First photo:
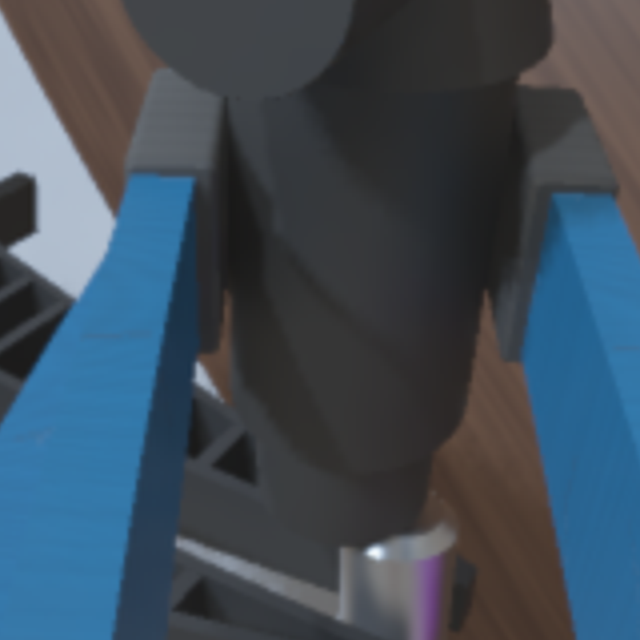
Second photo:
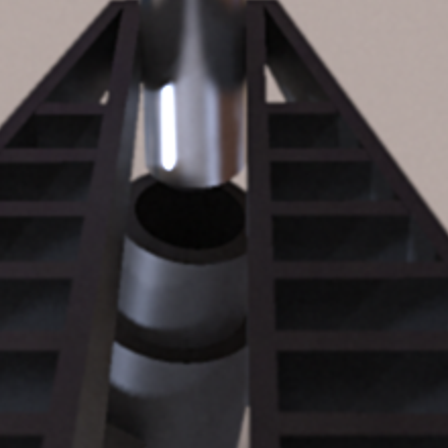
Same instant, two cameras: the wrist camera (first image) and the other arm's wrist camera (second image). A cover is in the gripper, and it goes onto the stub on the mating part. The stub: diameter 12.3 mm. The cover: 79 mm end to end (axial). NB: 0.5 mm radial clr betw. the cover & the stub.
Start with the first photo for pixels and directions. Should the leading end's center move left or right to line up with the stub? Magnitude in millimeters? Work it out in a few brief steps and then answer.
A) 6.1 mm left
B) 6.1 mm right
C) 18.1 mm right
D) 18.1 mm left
Leading end at x=343, y=482, stub at x=401, y=510
Gap along the axis ≈ 1.7 mm
Pushed straight on, it lands at x=342, y=495
Its miss has a component of 59.0 px left
Scale that way ≈ 9.64 px/mm
Offset = 59.0 / 9.64 = 6.1 mm
Answer: B
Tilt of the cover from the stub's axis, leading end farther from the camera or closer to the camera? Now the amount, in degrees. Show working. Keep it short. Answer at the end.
If it were straight, the cover would be seen about 53° from end-on
It's seen about 43° from end-on
Its back end leans 53 - 43 = 10° closer to the camera, so its leading end points farther from the camera
Answer: Farther, 10°
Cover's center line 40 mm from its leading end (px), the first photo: x=368, y=139
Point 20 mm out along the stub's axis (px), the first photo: x=412, y=340
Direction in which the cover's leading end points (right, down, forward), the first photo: [-0.10, 0.80, 0.59]
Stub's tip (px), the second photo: x=195, y=171
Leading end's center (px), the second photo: x=190, y=212
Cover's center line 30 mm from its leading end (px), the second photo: x=160, y=391
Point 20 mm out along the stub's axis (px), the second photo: x=198, y=304
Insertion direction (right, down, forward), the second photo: [-0.01, -0.90, -0.44]
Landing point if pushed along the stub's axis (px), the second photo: x=189, y=200
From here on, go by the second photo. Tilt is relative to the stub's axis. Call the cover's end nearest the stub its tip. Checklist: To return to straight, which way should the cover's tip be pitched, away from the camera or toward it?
The tip should be pitched 6° away from the camera.
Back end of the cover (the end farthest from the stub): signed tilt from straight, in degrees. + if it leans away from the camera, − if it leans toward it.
6°
